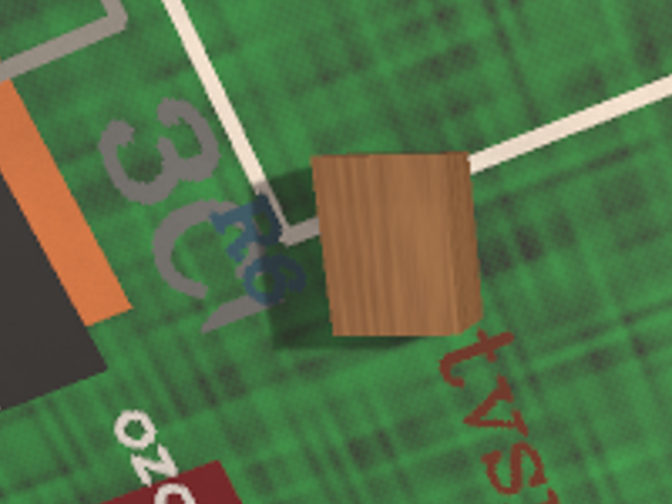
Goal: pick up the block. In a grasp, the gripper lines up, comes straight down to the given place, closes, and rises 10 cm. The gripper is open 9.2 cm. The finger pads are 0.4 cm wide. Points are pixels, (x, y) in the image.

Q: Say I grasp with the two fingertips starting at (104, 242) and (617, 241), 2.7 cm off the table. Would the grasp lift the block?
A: No
